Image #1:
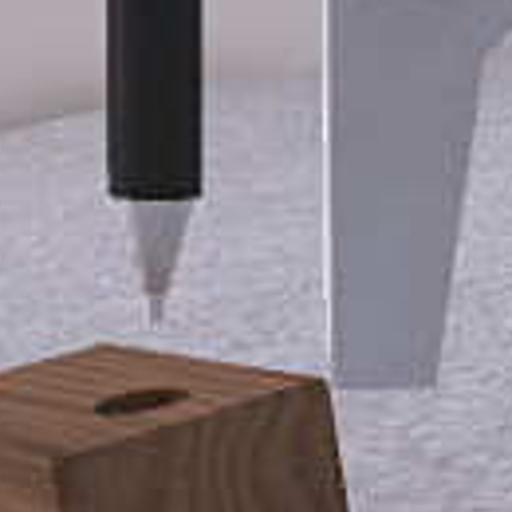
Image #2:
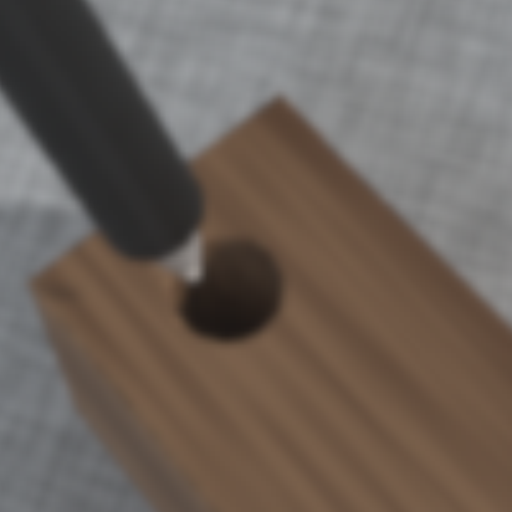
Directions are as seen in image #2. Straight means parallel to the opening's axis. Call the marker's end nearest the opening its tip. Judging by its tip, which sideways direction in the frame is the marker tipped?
Right
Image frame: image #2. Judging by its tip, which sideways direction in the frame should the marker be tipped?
Left
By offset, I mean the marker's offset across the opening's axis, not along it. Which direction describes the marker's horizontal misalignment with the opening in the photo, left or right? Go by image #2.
Left
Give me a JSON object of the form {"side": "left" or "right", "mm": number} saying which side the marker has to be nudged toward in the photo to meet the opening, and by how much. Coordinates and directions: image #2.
{"side": "right", "mm": 3.1}
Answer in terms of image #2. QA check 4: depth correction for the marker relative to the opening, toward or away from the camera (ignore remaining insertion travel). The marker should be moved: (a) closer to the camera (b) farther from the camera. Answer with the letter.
b
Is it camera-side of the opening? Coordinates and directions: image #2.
Yes.
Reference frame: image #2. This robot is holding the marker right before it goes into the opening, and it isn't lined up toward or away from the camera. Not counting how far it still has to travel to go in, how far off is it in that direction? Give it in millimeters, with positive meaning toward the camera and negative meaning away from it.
+2.0 mm
